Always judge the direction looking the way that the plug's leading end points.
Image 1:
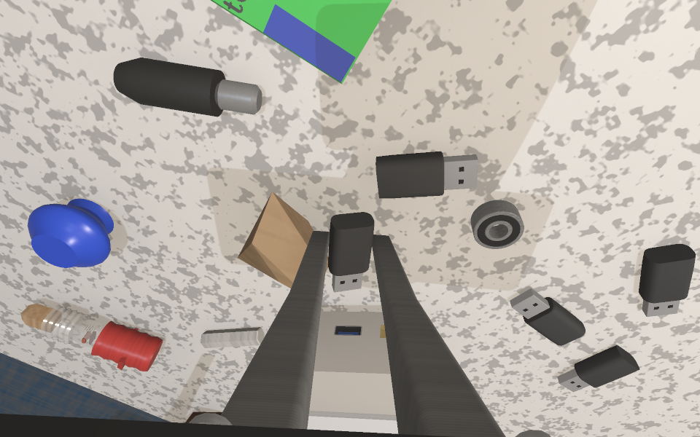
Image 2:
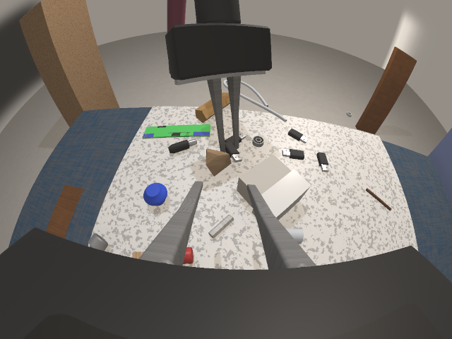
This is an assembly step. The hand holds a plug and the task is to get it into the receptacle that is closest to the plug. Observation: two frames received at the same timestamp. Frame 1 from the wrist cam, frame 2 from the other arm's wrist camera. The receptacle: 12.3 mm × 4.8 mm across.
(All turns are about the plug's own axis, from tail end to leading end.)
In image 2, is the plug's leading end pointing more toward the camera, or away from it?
Toward

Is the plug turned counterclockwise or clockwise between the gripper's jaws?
Counterclockwise
